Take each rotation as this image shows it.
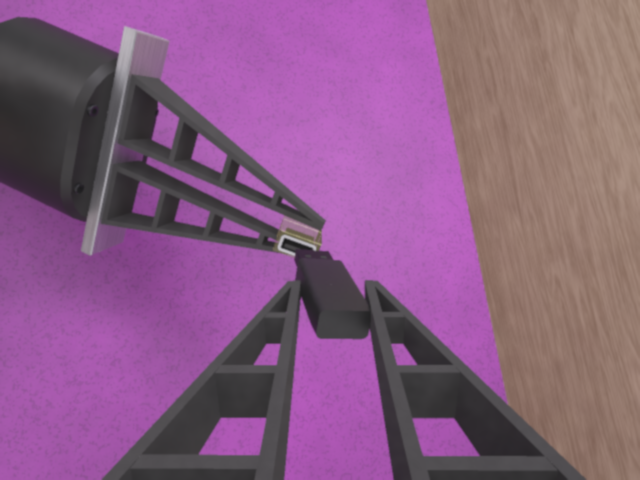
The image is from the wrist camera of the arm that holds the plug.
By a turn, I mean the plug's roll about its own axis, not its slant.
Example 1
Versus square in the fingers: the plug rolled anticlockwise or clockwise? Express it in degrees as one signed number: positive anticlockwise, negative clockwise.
-10
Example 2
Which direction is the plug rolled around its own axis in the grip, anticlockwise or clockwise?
Clockwise
